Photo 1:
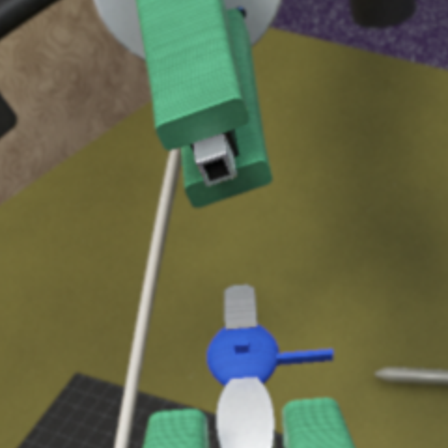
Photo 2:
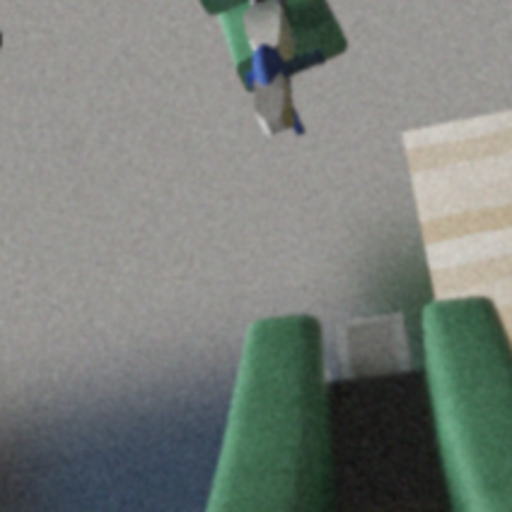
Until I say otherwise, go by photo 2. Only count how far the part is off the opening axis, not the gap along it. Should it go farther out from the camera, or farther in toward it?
Farther in toward the camera, 4.3 mm.
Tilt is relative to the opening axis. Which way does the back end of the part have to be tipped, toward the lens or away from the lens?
Away from the lens
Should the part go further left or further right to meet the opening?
right
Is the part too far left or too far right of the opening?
left
